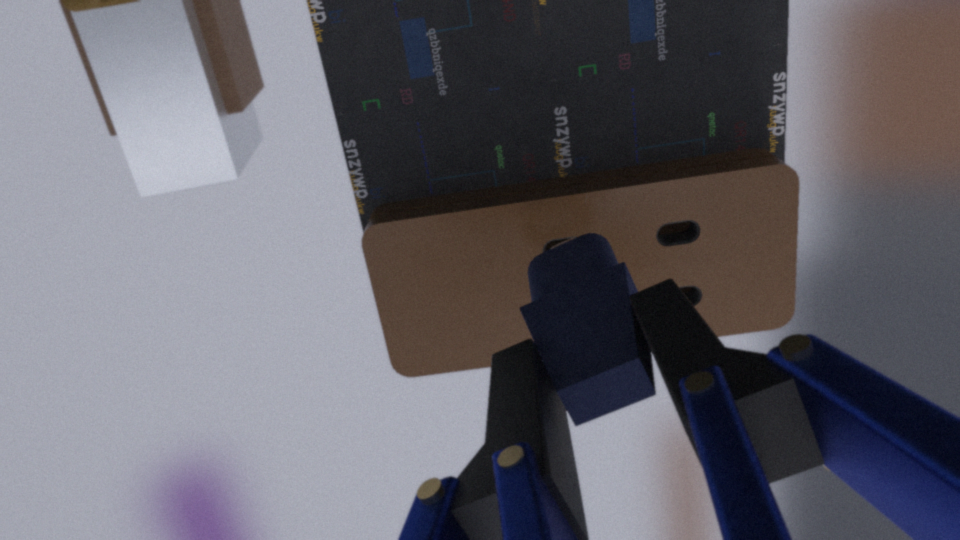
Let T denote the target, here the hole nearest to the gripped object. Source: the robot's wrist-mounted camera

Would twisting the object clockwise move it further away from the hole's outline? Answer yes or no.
No
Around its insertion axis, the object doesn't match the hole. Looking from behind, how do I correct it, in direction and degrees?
Clockwise by 18°
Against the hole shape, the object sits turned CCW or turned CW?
CCW
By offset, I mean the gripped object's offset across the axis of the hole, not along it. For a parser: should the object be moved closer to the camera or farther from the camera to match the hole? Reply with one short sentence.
It should be moved farther from the camera.
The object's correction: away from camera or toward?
Away from the camera.
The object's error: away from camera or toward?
Toward the camera.
